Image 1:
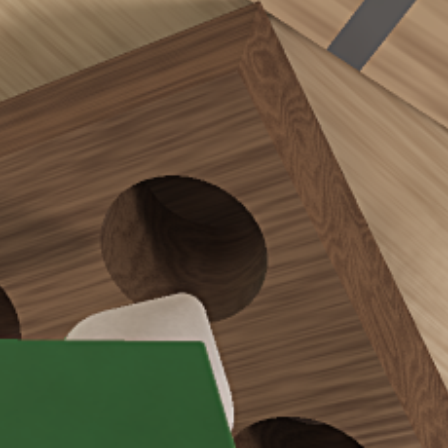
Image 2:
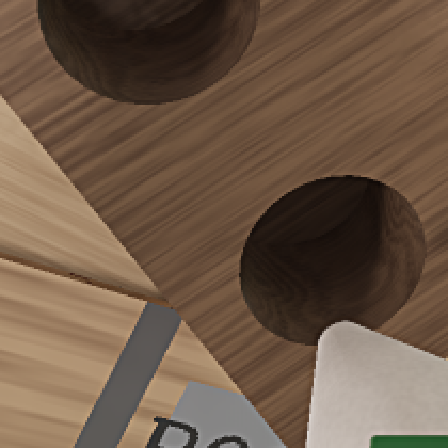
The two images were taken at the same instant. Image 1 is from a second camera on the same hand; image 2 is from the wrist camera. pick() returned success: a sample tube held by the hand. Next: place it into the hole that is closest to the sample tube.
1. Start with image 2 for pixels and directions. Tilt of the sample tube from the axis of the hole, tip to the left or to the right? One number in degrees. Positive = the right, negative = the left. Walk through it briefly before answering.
Tip at [340, 341]
10 mm back along its center line: [369, 392]
If it were straight, that would be at [360, 389]
The difference has a component of 7.1 px to the right
At about 9.1 px/mm, that's 7.1 / 9.1 = 0.8 mm
Its back end leans asin(0.8 / 10) = 5° that way, so its tip points to the left
Final answer: -5
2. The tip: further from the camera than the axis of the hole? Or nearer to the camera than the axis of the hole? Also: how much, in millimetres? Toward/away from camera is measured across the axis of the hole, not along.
Further, 0.1 mm
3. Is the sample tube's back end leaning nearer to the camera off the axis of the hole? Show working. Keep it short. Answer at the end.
If it were straight, the sample tube would be seen about 35° from end-on
It's seen about 41° from end-on
Its back end leans 41 - 35 = 6° further from the camera, so its tip points nearer to the camera
Final answer: No
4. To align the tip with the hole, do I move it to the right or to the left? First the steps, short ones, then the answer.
Tip at [340, 341], hole at [335, 262]
Gap along the axis ≈ 16.4 mm
Pushed straight in, it lands at [311, 274]
Its miss has a component of 26.2 px to the left
Scale that way ≈ 7.7 px/mm
Offset = 26.2 / 7.7 = 3.4 mm
Final answer: Right
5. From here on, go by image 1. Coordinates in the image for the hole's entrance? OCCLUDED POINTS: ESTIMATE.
[182, 251]
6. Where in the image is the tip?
[185, 312]
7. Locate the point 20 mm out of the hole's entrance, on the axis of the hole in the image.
[157, 331]
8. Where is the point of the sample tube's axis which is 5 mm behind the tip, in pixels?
[175, 331]
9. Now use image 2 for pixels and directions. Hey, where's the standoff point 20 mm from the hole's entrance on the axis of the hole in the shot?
[373, 344]
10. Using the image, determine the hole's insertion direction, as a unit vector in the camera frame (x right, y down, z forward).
[-0.33, -0.31, 0.89]
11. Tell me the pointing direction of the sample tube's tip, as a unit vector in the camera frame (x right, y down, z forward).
[-0.43, -0.36, 0.83]
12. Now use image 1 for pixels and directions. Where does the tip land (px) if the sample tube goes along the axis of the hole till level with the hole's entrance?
[203, 247]
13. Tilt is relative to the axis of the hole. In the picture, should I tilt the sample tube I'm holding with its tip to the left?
Yes
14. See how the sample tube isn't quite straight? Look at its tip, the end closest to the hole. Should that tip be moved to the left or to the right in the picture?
Left
